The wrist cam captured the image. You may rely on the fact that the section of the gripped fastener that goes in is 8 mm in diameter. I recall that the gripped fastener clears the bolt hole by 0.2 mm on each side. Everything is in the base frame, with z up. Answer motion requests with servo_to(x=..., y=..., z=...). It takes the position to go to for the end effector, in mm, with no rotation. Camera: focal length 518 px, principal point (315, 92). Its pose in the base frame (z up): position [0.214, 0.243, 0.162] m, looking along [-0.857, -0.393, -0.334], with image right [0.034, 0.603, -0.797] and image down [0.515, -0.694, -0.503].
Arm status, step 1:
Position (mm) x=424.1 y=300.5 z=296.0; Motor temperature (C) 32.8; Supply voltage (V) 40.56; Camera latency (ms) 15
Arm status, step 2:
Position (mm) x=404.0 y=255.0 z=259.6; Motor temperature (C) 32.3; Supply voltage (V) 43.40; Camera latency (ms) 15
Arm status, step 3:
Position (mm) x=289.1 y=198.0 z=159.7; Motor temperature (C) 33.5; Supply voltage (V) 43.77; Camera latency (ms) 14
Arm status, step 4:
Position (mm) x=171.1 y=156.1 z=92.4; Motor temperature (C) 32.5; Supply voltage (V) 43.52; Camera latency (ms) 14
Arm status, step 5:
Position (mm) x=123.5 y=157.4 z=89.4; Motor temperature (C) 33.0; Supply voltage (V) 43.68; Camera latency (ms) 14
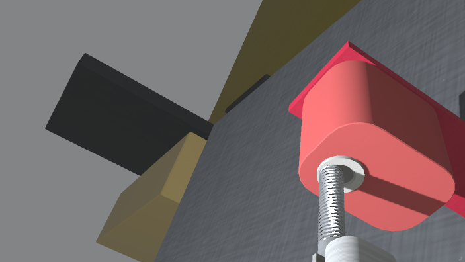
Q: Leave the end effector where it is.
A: servo_to(x=123.5, y=157.4, z=89.4)

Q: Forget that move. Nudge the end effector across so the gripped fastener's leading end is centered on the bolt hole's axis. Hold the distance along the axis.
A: servo_to(x=123.6, y=158.2, z=86.1)

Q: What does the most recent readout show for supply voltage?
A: 43.68 V
